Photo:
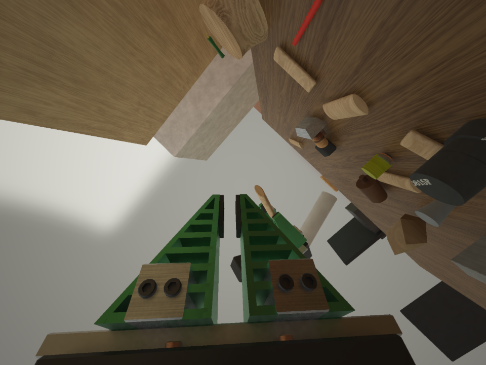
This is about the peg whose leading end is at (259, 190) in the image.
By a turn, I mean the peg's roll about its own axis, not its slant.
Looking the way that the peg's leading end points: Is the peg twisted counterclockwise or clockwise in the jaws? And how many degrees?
counterclockwise, 10.8°
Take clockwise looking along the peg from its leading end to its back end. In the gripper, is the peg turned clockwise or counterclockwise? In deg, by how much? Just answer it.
clockwise, 10.8°
